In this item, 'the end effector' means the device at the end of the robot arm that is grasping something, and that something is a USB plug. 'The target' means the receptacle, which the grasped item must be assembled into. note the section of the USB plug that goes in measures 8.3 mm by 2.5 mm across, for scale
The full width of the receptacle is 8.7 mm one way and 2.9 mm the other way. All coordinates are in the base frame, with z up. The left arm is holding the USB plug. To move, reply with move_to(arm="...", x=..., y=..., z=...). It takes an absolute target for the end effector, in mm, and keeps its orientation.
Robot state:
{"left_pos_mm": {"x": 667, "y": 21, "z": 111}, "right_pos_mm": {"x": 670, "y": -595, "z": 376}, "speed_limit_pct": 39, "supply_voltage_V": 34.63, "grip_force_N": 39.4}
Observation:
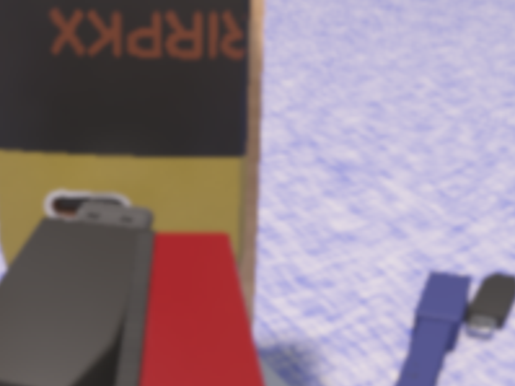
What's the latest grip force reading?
39.4 N
